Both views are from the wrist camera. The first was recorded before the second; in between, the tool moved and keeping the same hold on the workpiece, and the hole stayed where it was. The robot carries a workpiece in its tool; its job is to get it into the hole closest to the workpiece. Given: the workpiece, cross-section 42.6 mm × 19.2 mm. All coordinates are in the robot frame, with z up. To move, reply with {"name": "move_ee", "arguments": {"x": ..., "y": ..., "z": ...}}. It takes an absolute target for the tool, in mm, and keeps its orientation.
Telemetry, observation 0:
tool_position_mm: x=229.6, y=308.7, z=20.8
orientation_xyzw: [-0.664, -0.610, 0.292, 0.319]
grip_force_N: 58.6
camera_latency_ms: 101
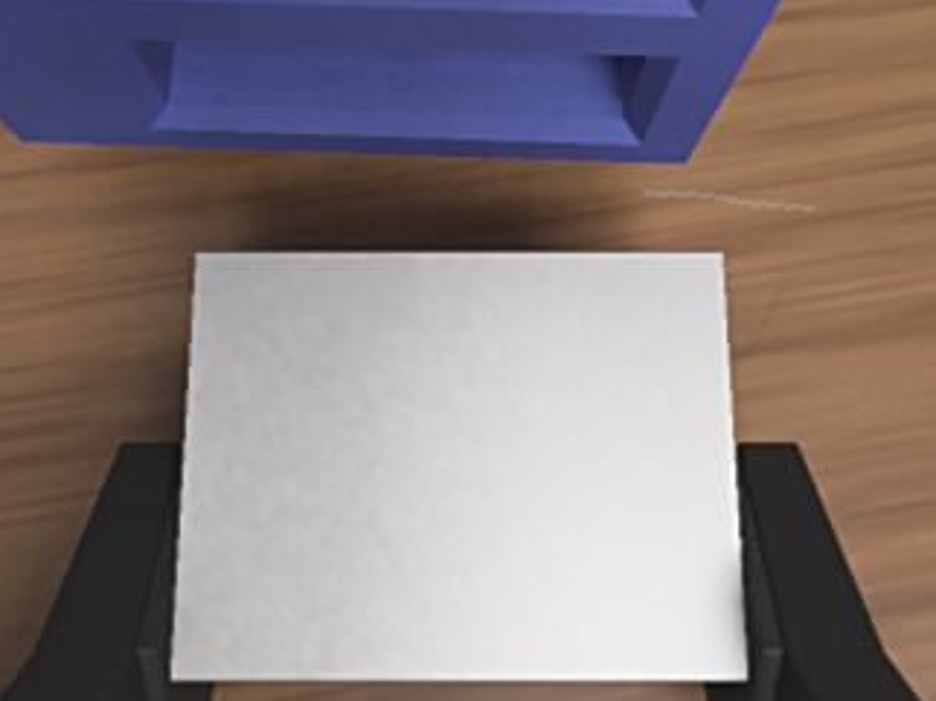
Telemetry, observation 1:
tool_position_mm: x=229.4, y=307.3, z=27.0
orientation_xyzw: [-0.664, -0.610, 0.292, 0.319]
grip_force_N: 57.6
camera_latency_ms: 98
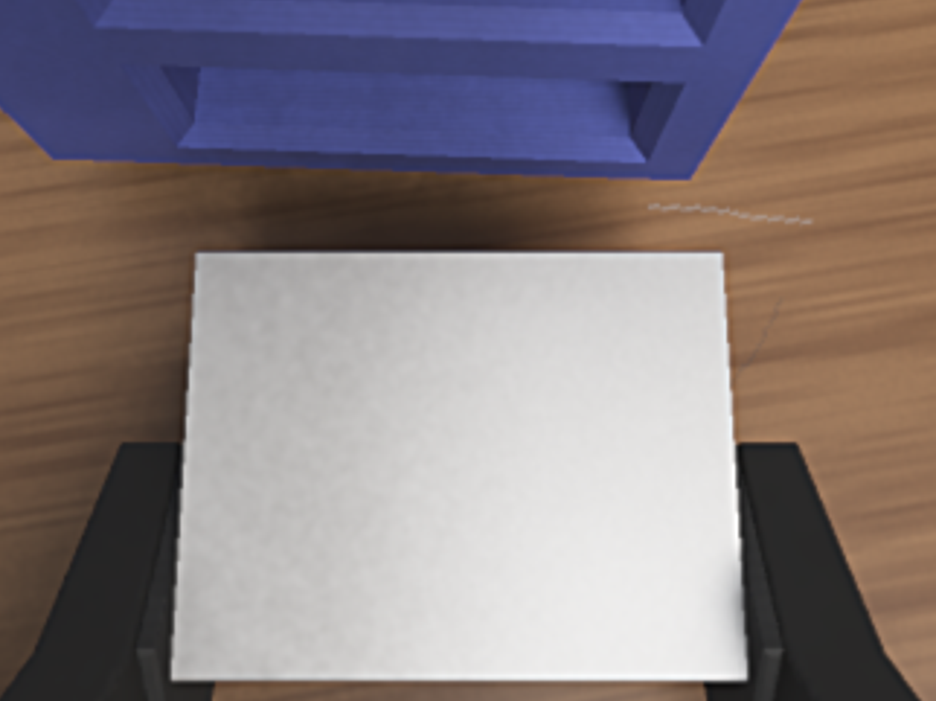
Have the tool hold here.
{"name": "move_ee", "arguments": {"x": 229.4, "y": 307.3, "z": 27.0}}

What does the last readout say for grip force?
57.6 N
